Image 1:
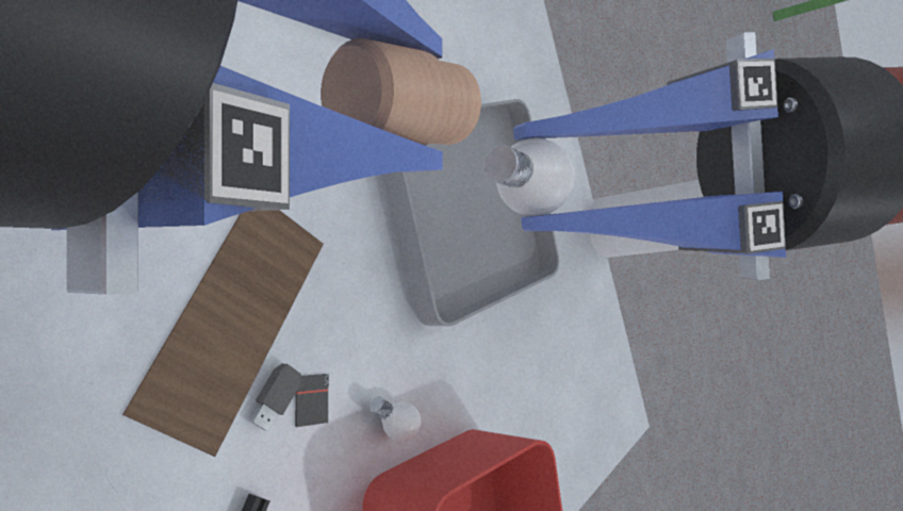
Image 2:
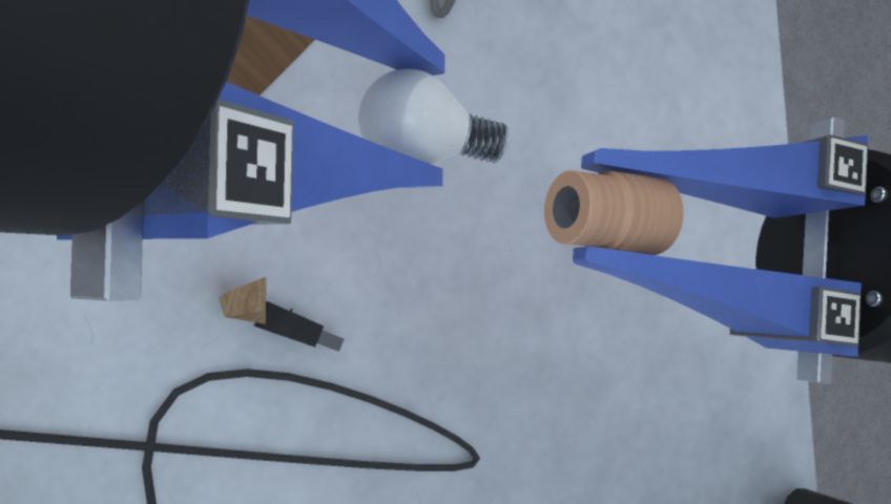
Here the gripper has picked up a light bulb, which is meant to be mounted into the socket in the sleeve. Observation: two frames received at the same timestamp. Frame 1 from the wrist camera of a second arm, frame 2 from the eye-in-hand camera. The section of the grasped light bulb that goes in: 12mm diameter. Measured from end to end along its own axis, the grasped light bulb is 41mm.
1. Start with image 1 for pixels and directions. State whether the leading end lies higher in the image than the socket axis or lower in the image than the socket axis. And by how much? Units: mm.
16.0 mm lower
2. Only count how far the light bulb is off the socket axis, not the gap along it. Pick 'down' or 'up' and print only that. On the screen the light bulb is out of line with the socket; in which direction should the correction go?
up
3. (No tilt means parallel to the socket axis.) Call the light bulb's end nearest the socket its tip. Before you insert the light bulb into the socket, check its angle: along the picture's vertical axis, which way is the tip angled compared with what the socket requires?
Up
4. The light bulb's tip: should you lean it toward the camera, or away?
away
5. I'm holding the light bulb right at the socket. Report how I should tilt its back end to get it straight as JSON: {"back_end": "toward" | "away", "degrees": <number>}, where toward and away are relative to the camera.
{"back_end": "toward", "degrees": 8}
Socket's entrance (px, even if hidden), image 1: (450,104)
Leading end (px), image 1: (500,163)
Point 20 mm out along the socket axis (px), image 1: (492,109)
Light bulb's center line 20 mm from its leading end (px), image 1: (526,173)
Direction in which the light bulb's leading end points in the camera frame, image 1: [-0.49, -0.06, -0.87]
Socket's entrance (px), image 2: (565,207)
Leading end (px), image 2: (500,144)
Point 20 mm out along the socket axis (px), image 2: (510,201)
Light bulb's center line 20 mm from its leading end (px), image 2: (433,126)
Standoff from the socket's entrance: 23.5 mm
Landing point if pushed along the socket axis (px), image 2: (565,154)
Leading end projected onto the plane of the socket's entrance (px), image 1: (452,162)
